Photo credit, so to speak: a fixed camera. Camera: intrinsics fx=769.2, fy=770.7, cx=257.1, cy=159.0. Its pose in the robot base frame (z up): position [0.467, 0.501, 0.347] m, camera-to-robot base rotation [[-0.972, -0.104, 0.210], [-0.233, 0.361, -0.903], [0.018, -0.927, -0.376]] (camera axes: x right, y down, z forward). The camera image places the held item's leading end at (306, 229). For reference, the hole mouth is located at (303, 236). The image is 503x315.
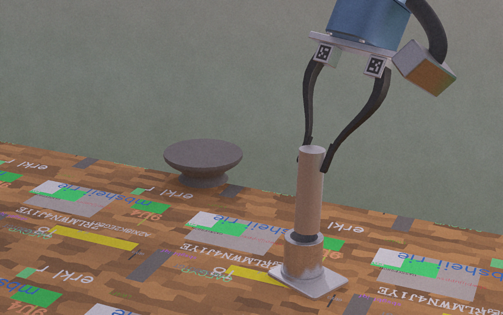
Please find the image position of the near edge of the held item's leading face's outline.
(306, 235)
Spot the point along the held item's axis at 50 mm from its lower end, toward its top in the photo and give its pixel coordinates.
(310, 174)
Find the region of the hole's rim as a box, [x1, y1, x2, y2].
[290, 229, 317, 242]
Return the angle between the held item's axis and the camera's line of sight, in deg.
65 deg
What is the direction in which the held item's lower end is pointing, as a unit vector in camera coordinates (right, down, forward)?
[-0.04, 0.94, 0.34]
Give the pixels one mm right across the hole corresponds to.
1.2
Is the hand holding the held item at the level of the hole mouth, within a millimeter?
no
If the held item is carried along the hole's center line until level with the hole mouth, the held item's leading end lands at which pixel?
(306, 237)
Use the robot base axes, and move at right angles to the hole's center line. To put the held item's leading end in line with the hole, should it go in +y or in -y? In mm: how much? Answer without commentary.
-y, 1.2 mm
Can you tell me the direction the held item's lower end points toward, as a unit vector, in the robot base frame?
[0.01, 0.04, -1.00]
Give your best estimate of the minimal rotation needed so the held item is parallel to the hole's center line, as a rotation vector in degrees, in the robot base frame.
[-3, 1, 0]
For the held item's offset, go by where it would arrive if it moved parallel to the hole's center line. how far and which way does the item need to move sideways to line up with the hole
2.0 mm left
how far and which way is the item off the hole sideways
2.0 mm right
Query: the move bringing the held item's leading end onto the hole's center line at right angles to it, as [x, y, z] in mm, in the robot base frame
[2.3, -1.2, 0.0]
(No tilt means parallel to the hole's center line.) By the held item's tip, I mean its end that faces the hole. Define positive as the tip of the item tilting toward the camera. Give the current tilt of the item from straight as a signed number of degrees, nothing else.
2
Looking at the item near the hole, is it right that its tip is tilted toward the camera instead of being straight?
Yes
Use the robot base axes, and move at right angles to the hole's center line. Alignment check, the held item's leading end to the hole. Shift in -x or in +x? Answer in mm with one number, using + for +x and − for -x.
2.3
